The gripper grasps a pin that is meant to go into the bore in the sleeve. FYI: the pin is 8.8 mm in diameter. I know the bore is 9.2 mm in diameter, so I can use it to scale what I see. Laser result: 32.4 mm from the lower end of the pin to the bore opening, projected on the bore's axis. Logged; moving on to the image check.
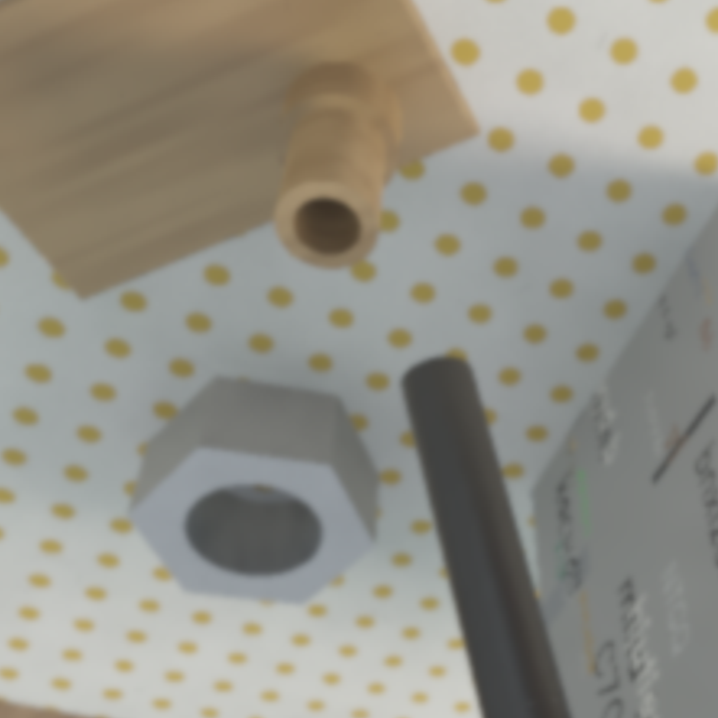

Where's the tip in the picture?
(437, 379)
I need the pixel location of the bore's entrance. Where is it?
(327, 226)
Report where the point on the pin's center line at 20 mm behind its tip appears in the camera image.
(474, 520)
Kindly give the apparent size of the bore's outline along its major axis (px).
70
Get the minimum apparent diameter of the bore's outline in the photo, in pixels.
57
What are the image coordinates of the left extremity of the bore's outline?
(292, 222)
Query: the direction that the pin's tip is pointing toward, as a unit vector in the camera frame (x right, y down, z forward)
[-0.30, -0.81, 0.51]
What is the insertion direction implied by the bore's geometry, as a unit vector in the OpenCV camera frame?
[-0.12, -0.67, 0.74]
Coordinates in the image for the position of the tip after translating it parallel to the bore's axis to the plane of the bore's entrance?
(439, 233)
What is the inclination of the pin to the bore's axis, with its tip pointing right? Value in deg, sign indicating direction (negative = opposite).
-13
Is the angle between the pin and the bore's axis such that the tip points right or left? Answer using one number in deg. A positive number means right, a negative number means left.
-13
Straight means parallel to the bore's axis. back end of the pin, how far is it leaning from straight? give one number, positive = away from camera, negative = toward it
+13°
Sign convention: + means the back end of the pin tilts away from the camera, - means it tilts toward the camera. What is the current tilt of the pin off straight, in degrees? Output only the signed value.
+13
